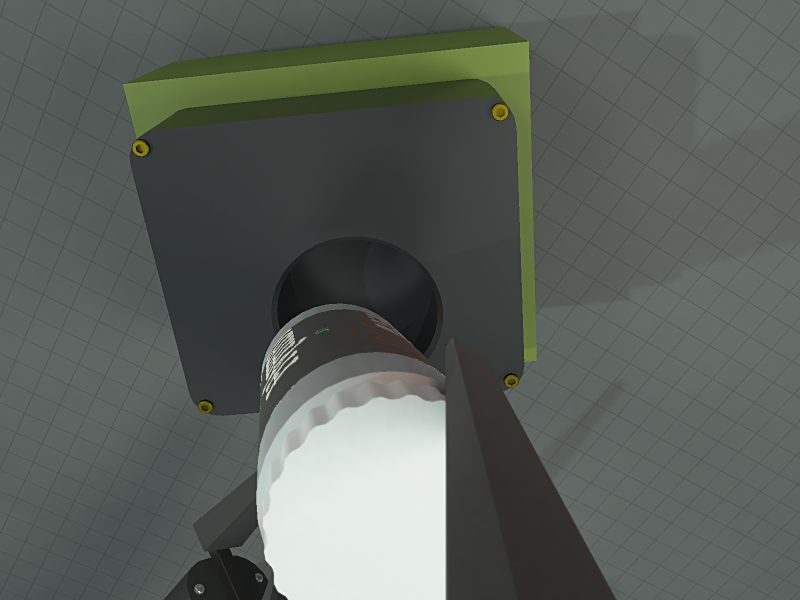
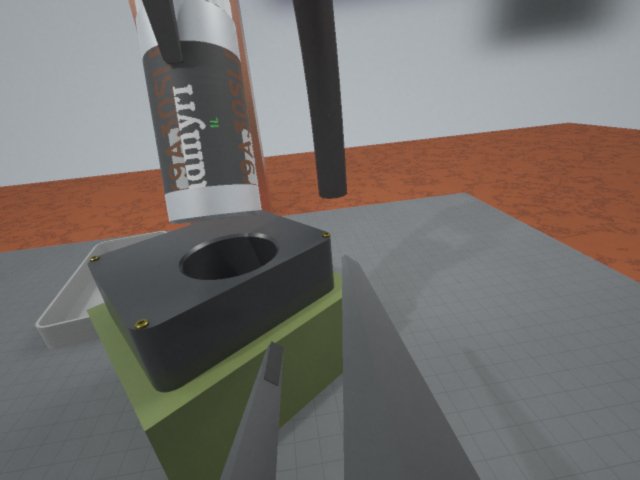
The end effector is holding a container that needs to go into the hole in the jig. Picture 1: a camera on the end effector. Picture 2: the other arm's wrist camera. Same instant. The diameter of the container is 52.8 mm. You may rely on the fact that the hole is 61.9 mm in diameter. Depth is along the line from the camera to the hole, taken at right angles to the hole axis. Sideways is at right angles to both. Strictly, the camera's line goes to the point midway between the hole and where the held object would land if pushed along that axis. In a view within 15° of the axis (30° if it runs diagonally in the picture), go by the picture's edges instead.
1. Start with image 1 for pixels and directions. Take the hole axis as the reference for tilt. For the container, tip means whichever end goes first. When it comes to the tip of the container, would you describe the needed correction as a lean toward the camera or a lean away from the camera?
Toward
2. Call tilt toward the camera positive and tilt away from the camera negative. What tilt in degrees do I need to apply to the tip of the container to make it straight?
+18.8°
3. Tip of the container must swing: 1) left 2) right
2
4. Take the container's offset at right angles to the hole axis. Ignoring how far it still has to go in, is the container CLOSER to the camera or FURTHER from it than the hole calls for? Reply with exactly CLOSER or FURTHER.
FURTHER
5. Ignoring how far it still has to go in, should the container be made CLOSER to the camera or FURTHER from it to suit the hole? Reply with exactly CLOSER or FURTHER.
CLOSER
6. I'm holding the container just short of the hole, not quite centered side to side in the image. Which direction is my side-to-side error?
Leftward.
